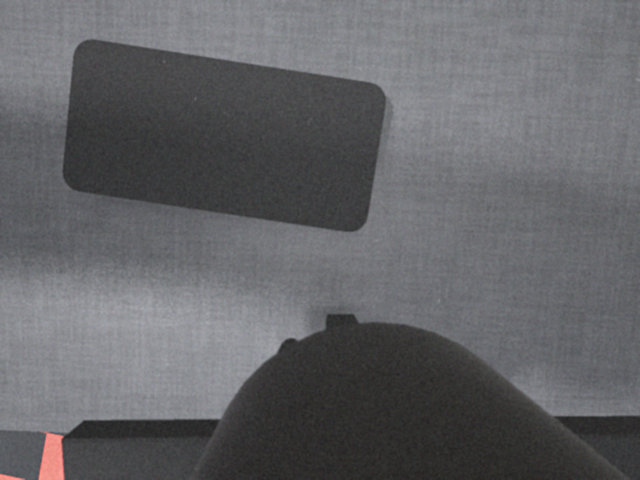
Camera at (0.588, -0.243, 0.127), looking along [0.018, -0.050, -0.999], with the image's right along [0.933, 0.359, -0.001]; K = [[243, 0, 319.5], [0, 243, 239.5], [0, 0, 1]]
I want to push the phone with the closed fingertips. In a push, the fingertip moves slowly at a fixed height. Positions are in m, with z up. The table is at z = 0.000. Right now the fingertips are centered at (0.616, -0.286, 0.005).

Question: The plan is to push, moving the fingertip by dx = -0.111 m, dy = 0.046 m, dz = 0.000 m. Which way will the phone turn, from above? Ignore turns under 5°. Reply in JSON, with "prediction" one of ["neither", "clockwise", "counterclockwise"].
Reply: {"prediction": "clockwise"}
